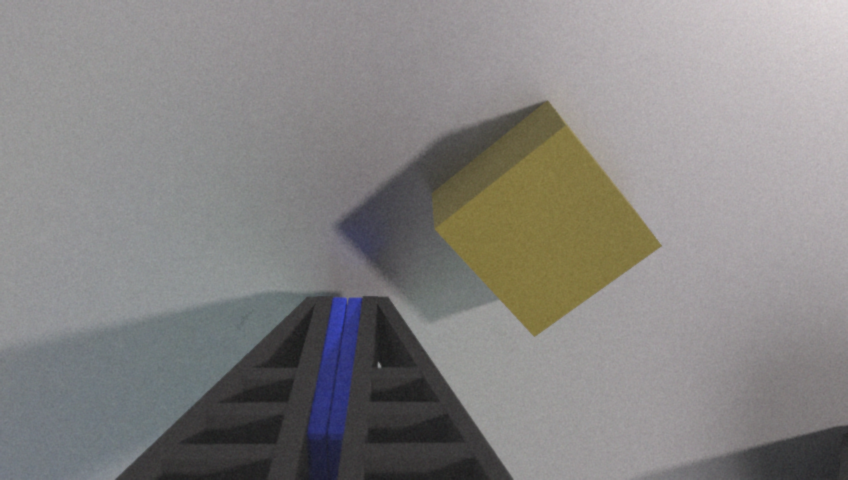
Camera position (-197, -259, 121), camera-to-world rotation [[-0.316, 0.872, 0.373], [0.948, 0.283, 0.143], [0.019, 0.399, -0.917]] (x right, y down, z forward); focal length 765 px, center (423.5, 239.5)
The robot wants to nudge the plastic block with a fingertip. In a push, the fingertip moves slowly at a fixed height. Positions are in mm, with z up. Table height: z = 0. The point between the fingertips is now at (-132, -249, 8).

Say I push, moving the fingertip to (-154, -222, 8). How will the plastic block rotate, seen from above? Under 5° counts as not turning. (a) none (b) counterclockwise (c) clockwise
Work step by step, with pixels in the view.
The push goes from (348, 324) to (546, 253).
In the view, it goes mostly right.
The center of mass is at (541, 218).
The push's line passes below the center of mass.
Pushing right, below the center of mass, turns it counterclockwise.
Answer: b
